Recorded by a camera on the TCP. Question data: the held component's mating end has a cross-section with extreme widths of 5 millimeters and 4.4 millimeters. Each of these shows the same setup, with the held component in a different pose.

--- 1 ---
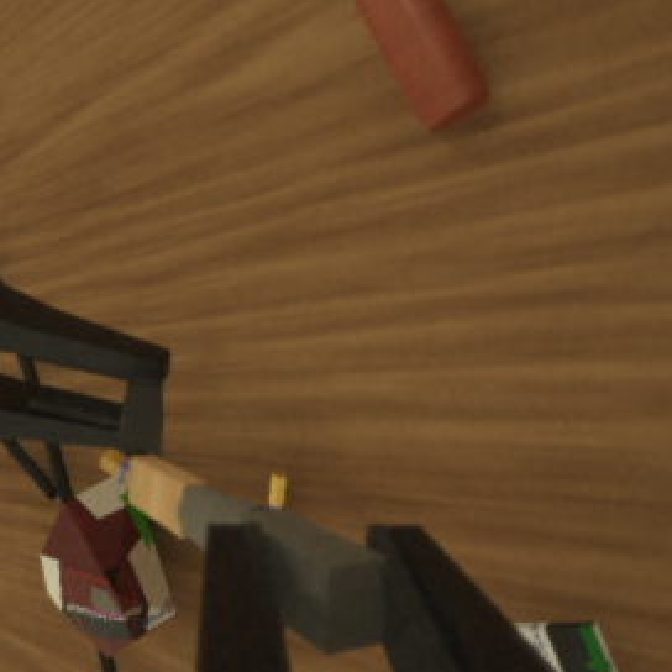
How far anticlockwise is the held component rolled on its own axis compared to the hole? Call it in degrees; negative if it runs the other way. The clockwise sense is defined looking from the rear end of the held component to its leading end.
-5
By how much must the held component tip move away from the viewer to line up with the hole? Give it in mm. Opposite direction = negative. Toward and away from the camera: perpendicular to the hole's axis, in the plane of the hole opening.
1
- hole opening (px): (140, 463)
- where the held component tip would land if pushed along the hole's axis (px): (111, 455)
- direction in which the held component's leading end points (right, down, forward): [-0.44, 0.00, 0.90]

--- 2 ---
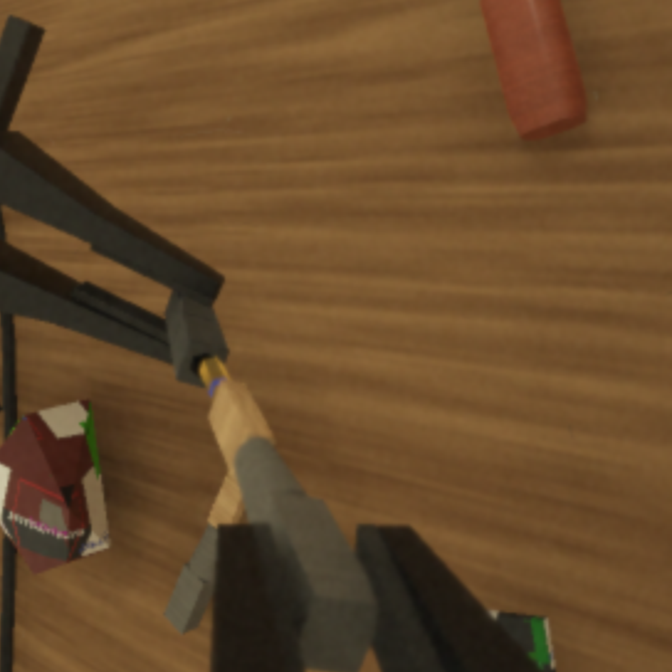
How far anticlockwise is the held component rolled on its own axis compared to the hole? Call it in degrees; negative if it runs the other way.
1
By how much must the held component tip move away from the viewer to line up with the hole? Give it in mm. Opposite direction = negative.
0
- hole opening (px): (202, 365)
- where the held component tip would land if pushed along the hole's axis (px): (210, 365)
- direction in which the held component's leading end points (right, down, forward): [-0.14, -0.28, 0.95]

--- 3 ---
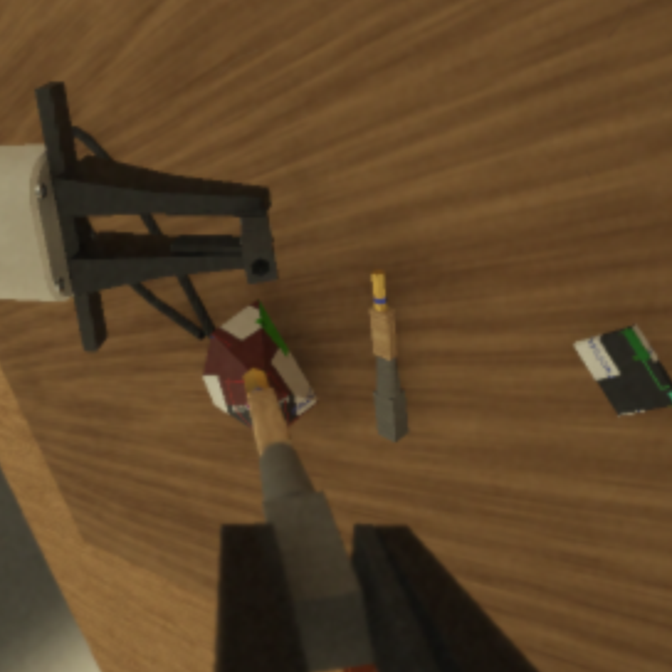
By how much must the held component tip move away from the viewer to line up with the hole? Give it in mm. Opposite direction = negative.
2
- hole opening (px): (260, 267)
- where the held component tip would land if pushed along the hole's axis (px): (246, 261)
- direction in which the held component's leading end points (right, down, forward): [-0.01, -0.24, 0.97]

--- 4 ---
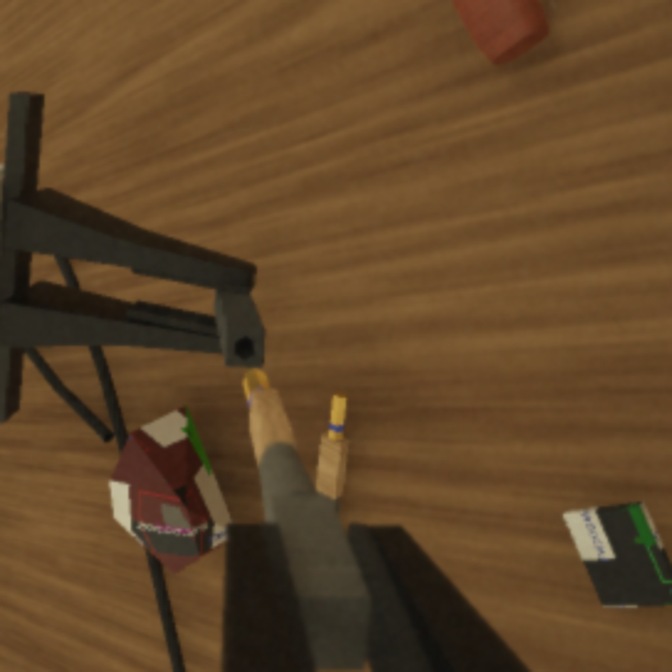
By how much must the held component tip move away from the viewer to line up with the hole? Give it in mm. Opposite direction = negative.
0
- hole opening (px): (245, 348)
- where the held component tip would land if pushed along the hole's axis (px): (245, 348)
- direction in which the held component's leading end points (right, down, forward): [-0.01, -0.24, 0.97]
